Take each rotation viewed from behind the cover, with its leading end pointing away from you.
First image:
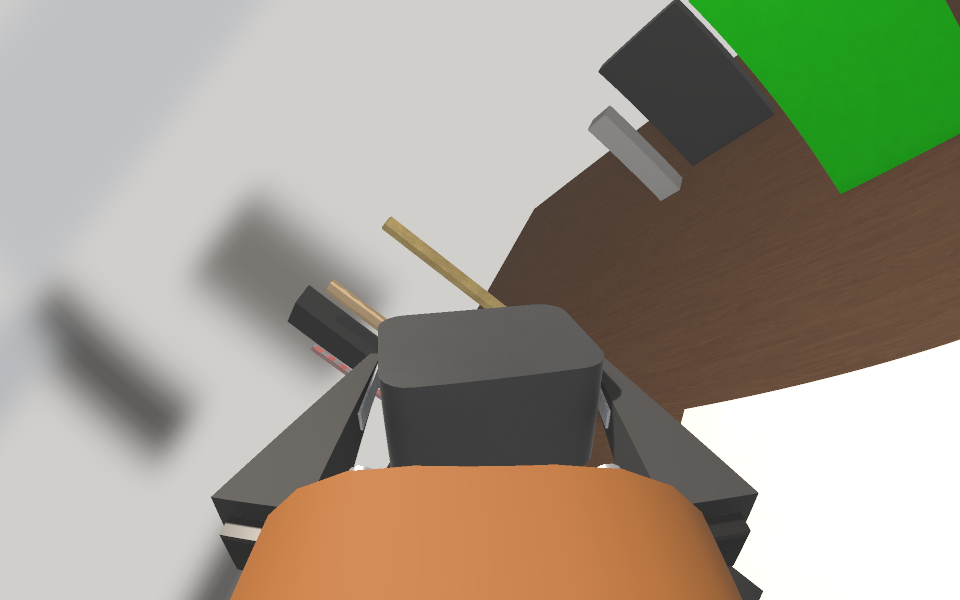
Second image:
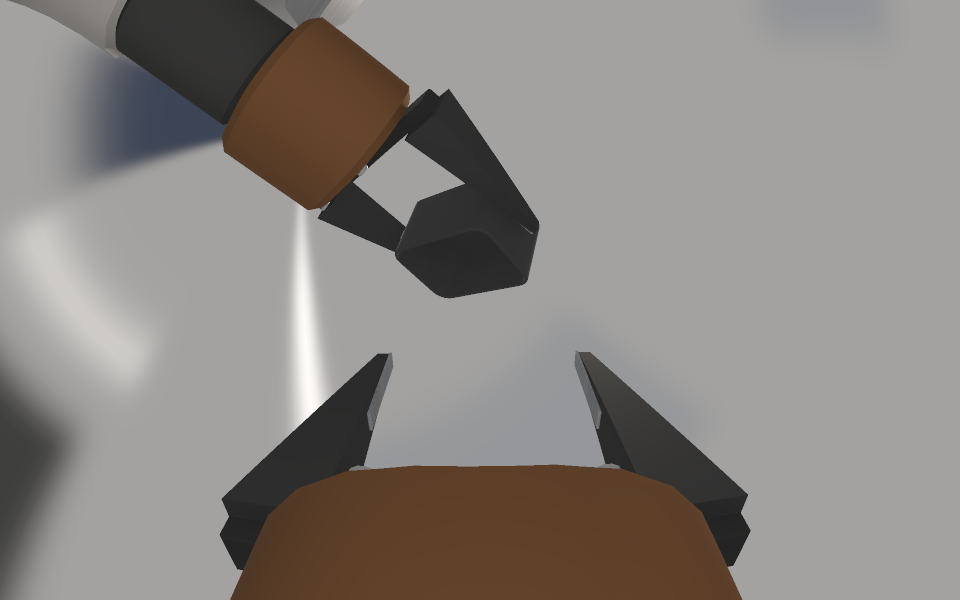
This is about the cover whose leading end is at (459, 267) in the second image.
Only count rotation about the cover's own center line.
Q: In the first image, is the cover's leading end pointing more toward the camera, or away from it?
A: Away

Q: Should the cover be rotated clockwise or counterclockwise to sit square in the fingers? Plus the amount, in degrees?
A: Clockwise, 11.4 degrees
